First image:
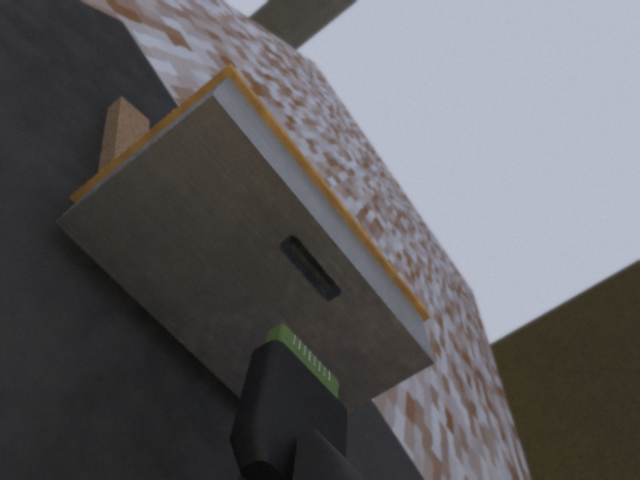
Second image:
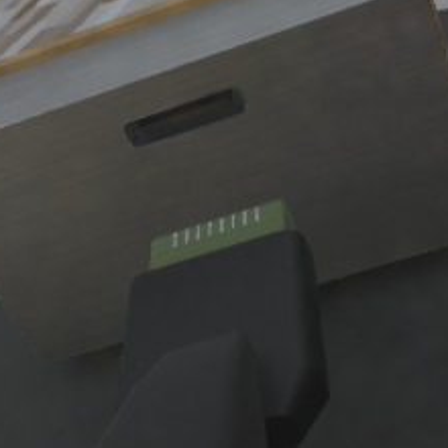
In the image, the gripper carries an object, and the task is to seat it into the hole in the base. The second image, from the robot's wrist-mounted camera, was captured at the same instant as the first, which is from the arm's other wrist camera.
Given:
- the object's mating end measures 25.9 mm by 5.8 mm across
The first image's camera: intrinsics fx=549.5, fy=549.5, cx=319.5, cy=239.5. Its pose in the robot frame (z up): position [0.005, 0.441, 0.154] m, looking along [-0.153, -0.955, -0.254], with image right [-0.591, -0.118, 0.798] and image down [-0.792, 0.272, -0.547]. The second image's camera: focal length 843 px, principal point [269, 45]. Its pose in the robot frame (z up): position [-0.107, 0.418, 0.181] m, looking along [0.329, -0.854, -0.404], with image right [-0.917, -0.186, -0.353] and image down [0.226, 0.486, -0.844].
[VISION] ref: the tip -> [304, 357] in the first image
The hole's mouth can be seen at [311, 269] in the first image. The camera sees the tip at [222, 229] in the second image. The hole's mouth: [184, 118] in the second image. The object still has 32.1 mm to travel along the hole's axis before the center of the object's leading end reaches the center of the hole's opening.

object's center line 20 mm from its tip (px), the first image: [296, 412]
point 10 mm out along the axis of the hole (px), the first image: [310, 285]
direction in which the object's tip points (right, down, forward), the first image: [0.07, -0.48, 0.87]
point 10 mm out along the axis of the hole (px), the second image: [180, 143]
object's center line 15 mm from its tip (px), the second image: [221, 292]
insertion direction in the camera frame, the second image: [-0.01, -0.43, 0.90]
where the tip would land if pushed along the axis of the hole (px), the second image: [228, 136]
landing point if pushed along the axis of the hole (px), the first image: [306, 296]
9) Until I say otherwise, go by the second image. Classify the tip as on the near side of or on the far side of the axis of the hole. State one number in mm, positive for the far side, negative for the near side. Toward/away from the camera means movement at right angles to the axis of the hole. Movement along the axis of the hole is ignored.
+3
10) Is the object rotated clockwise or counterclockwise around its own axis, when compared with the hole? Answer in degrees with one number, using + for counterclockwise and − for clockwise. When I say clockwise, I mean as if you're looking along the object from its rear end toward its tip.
0
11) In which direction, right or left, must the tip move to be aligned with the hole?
left
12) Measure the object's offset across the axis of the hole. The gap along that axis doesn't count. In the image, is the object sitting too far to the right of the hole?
Yes
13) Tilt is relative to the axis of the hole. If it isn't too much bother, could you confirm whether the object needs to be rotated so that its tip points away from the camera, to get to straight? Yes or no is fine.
Yes
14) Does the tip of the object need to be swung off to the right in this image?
Yes.
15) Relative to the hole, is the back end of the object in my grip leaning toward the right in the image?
Yes
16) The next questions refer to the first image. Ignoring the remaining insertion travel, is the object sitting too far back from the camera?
Yes.
